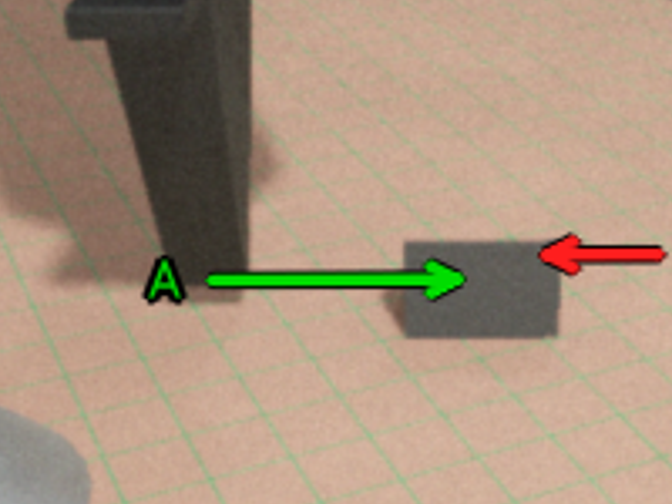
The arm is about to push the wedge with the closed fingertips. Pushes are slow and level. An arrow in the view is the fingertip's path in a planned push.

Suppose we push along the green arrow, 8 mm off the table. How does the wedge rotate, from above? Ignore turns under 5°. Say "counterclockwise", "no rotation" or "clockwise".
no rotation
